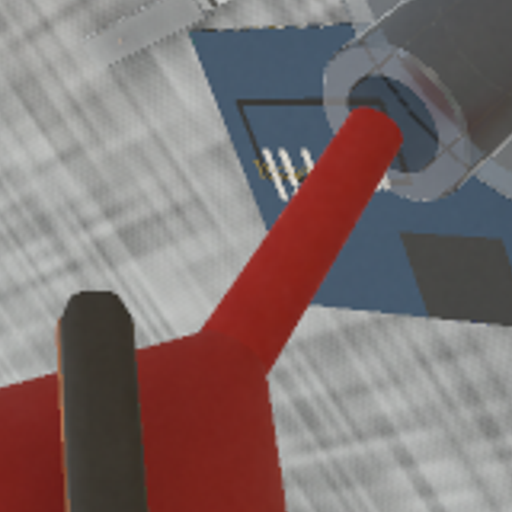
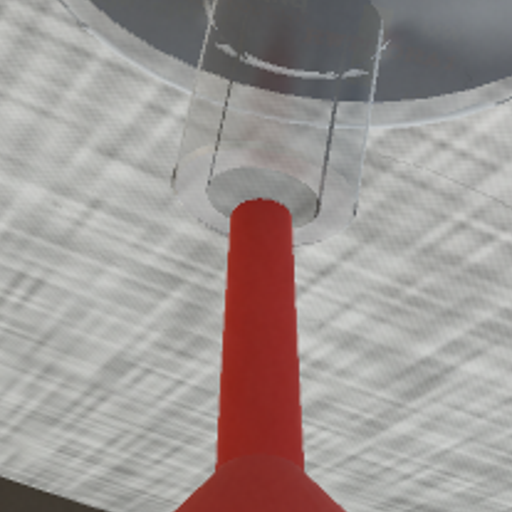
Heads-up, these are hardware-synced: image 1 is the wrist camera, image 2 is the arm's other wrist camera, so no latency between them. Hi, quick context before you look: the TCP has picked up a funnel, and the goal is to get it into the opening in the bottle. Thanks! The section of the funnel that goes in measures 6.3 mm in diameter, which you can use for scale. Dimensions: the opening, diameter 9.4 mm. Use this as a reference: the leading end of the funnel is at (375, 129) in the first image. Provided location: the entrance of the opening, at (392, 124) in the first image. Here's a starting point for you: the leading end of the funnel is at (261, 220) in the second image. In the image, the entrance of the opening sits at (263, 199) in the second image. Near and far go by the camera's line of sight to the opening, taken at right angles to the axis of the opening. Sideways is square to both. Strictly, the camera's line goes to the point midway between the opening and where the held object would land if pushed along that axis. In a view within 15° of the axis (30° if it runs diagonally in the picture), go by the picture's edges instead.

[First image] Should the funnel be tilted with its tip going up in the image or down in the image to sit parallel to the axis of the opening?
down
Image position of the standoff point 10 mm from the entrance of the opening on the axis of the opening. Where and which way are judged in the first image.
(320, 184)
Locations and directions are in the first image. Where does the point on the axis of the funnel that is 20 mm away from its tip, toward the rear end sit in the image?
(262, 308)
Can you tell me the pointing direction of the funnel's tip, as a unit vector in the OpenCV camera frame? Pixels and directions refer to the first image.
[0.54, -0.72, 0.43]
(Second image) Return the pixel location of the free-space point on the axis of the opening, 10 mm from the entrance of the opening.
(243, 307)
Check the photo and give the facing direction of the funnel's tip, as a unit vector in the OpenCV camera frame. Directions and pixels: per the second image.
[-0.08, -0.69, 0.72]
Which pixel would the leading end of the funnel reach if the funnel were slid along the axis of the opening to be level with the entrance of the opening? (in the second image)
(264, 204)
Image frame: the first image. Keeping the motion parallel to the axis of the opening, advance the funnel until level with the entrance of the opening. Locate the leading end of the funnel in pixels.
(386, 120)
